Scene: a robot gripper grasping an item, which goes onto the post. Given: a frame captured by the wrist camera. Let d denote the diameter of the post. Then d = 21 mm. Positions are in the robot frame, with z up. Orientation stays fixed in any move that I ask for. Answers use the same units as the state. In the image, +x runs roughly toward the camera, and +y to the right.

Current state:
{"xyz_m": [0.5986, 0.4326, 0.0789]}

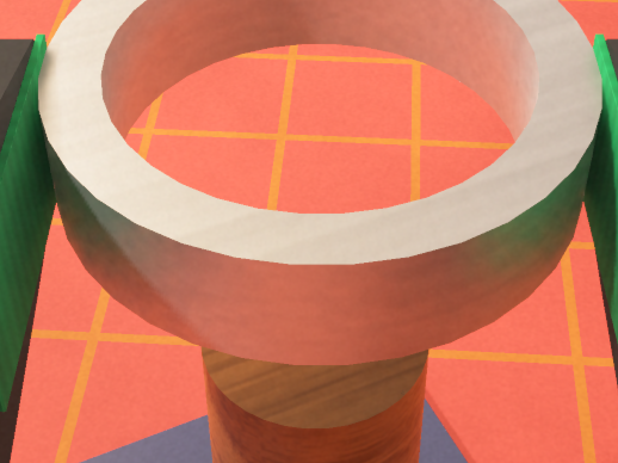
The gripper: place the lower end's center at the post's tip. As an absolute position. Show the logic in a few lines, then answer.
Now at [0.5986, 0.4326, 0.0789]
Move by [0.0009, -0.0003, -0.0202]
x: 0.5986 + 0.0009 = 0.5995
y: 0.4326 - 0.0003 = 0.4323
z: 0.0789 - 0.0202 = 0.0587
=> [0.5995, 0.4323, 0.0587]
